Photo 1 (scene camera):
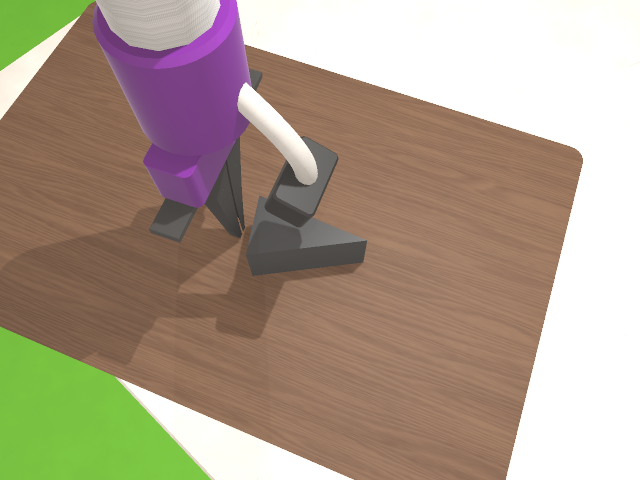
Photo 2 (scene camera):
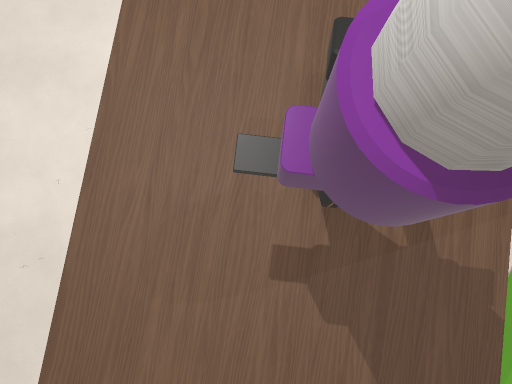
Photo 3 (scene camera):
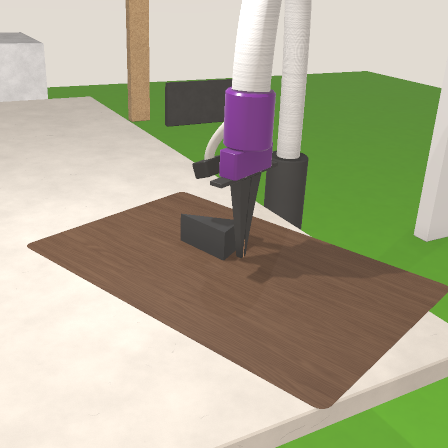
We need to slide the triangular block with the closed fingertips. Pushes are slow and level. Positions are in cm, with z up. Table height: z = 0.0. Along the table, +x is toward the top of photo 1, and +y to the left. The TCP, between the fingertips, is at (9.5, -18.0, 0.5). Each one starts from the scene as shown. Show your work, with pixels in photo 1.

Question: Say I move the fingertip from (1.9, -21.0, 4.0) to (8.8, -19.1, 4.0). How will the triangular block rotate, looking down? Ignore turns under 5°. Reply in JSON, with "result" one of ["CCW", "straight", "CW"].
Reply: Center of mass: (292, 241)
Path: (266, 307) to (245, 221)
Looking along the push, its line passes 3.2 cm left of the center of mass.
Pushing on the left turns it clockwise.
Answer: {"result": "CW"}

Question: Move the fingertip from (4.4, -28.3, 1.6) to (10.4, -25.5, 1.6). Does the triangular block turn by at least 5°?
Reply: Center of mass: (292, 241)
Path: (364, 285) to (327, 217)
Looking along the push, its line passes 3.6 cm right of the center of mass.
Pushing on the right turns it counterclockwise.
Answer: Yes.

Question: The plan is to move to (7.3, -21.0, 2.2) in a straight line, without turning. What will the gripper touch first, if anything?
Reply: Path of the gripper's tip: (237, 232) to (270, 249)
Height above the table: 0.5 cm to 2.2 cm
After 1.6 cm, a finger hits the triangular block at (256, 211).
Answer: The triangular block
